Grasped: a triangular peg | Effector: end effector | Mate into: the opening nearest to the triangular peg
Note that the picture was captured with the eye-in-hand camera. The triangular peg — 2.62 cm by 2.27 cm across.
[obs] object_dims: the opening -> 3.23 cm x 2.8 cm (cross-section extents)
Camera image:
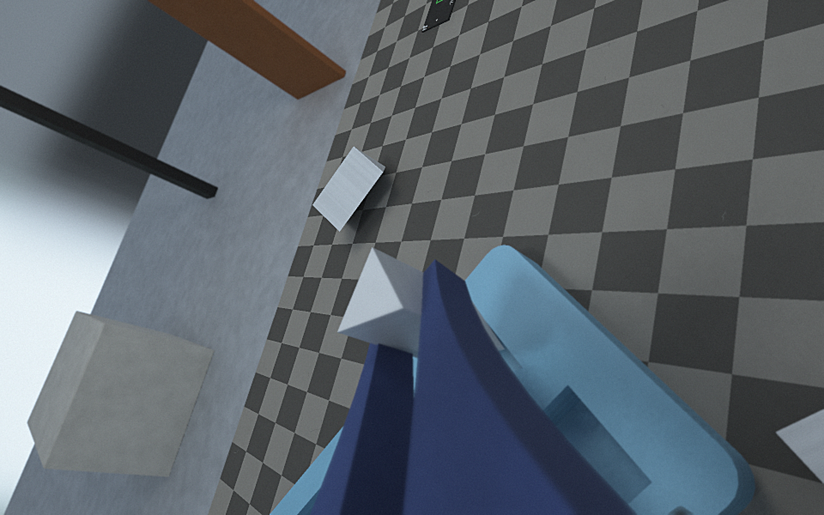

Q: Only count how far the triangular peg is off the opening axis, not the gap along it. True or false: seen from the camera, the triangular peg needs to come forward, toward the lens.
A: False
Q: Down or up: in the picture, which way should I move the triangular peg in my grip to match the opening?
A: down
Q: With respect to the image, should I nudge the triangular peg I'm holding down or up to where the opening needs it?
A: down
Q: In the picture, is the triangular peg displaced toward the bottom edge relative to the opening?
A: No
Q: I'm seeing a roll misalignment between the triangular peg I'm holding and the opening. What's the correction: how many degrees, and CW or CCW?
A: 4° CCW
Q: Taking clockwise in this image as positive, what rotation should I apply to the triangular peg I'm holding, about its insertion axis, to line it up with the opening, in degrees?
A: -4°
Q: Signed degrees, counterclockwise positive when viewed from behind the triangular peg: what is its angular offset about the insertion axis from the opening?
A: -4
